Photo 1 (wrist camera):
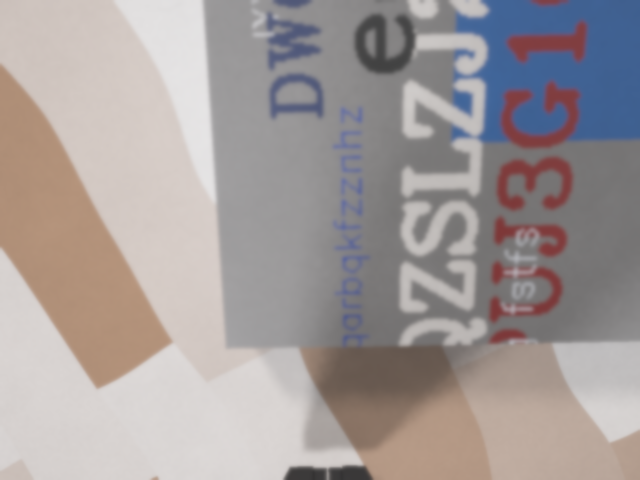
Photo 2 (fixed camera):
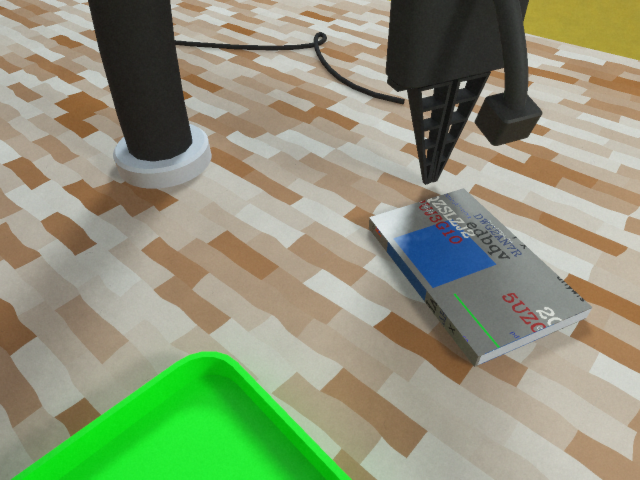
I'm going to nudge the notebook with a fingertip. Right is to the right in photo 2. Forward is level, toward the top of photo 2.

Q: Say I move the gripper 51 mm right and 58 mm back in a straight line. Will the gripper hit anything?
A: Yes
